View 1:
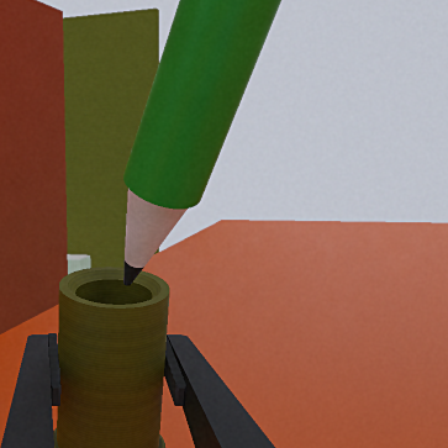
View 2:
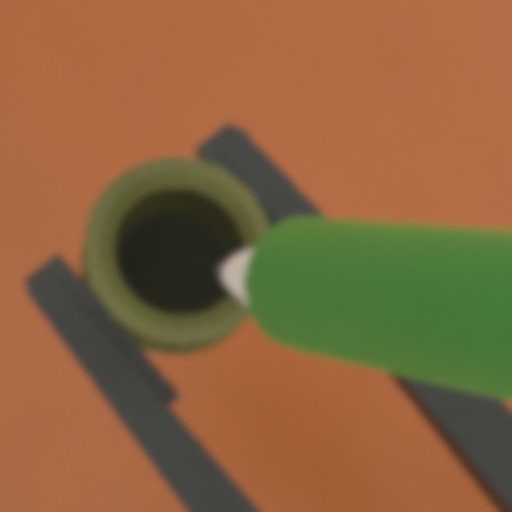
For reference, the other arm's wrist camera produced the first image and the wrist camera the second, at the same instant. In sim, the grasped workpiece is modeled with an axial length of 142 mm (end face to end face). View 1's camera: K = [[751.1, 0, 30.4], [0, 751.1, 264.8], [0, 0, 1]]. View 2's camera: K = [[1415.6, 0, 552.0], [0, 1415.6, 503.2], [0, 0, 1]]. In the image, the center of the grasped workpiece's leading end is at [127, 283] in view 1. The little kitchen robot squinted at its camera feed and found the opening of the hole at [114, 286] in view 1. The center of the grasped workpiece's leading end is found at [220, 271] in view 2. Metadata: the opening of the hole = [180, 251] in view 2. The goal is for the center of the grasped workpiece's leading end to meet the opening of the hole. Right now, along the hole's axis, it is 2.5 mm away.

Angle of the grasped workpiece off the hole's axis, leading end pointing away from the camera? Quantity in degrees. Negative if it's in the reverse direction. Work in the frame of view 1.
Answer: 16
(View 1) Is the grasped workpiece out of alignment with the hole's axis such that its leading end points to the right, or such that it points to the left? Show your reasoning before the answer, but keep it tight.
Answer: Leading end at [127, 283]
50 mm back along its center line: [215, 38]
If it were straight, that would be at [140, 13]
The difference has a component of 72.6 px to the right
At about 6.21 px/mm, that's 72.6 / 6.21 = 11.7 mm
Its tail end leans asin(11.7 / 50) = 14° that way, so its leading end points to the left
Final answer: left
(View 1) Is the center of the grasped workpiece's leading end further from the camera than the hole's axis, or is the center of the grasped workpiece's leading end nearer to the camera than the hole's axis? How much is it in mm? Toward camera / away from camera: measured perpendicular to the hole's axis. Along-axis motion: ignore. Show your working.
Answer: Leading end at [127, 283], hole at [114, 286]
Gap along the axis ≈ 2.5 mm
Pushed straight in, it lands at [126, 295]
Its miss has a component of 8.5 px nearer to the camera
Scale that way ≈ 1.9 px/mm
Offset = 8.5 / 1.9 = 4.5 mm
Final answer: 4.5 mm nearer
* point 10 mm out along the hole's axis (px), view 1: [116, 239]
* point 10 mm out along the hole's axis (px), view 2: [183, 245]
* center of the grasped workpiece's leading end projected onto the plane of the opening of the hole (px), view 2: [219, 272]
